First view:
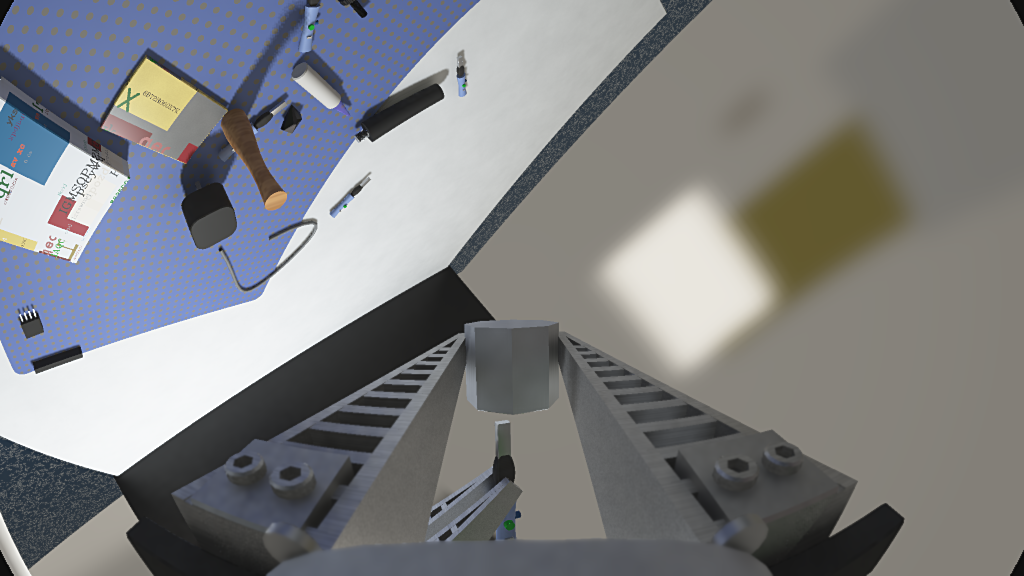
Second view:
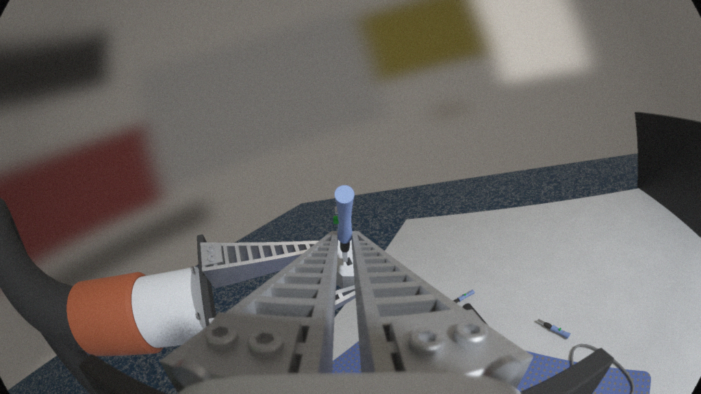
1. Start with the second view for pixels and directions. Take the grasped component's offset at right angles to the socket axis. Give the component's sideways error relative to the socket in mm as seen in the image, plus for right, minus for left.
-2 mm
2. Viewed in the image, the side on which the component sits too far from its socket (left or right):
Left
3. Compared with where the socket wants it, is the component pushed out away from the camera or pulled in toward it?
Pulled in
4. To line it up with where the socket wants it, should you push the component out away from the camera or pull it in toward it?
Push out
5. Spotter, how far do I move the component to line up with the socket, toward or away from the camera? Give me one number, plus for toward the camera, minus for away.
-1 mm
